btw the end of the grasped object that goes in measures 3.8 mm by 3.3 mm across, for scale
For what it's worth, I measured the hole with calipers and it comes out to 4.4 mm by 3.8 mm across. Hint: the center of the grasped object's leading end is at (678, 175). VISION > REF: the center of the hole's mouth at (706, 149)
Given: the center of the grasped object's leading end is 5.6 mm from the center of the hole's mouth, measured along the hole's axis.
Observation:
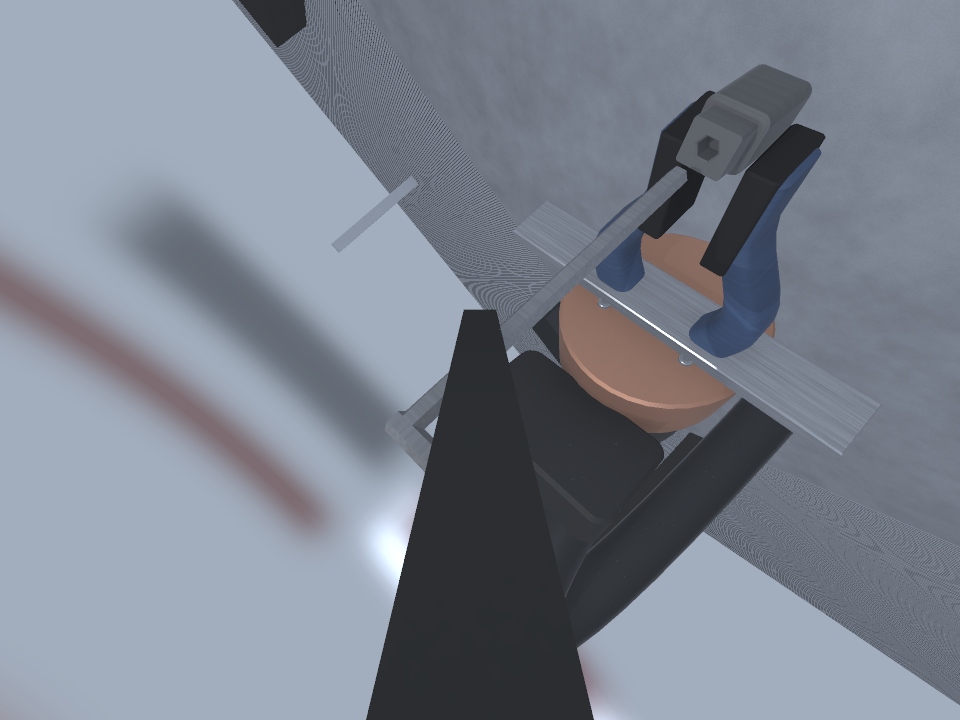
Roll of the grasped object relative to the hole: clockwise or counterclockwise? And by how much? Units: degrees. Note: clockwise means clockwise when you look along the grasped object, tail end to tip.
counterclockwise, 1°
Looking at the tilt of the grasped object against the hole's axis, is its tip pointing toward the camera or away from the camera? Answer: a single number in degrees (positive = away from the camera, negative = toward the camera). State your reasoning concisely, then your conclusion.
Tip at (678, 175)
50 mm back along its center line: (490, 350)
If it were straight, that would be at (479, 325)
The difference has a component of 8.3 px away from the camera
At about 2.88 px/mm, that's 8.3 / 2.88 = 2.9 mm
Its tail end leans asin(2.9 / 50) = 3° that way, so its tip points toward the camera
Answer: -3
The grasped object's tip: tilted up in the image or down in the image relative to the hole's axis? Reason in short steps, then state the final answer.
Tip at (678, 175)
50 mm back along its center line: (490, 350)
If it were straight, that would be at (479, 325)
The difference has a component of 26.7 px down in the image
At about 7.06 px/mm, that's 26.7 / 7.06 = 3.8 mm
Its tail end leans asin(3.8 / 50) = 4° that way, so its tip points up in the image
Answer: up
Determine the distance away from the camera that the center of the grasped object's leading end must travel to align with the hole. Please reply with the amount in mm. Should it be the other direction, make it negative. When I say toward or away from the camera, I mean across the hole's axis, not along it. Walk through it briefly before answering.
Tip at (678, 175), hole at (706, 149)
Gap along the axis ≈ 5.6 mm
Pushed straight in, it lands at (695, 163)
Its miss has a component of 17.3 px away from the camera
Scale that way ≈ 5.67 px/mm
Offset = 17.3 / 5.67 = 3.1 mm
Answer: -3.1
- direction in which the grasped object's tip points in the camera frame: [0.70, -0.65, 0.31]
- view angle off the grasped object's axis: 39°
